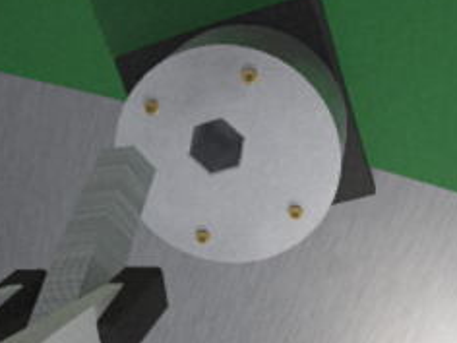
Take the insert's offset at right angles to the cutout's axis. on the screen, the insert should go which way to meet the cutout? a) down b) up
a

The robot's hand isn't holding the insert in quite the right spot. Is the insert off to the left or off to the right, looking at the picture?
It's off to the left.

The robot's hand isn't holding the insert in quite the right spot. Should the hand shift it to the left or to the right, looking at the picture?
It should shift it to the right.

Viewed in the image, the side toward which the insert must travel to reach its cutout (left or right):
Right

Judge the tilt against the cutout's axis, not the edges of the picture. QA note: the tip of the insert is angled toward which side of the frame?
Left

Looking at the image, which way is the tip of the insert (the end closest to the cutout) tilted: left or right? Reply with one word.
left

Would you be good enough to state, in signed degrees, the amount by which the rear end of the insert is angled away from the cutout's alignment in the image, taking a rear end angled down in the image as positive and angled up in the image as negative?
+10°

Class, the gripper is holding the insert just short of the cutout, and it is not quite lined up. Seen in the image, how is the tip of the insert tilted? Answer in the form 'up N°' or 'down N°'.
up 10°

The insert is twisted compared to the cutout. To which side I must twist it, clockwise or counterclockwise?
Counterclockwise

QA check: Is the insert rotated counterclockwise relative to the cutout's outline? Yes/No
No

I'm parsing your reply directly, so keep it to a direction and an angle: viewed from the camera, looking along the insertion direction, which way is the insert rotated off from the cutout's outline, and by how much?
clockwise 13°
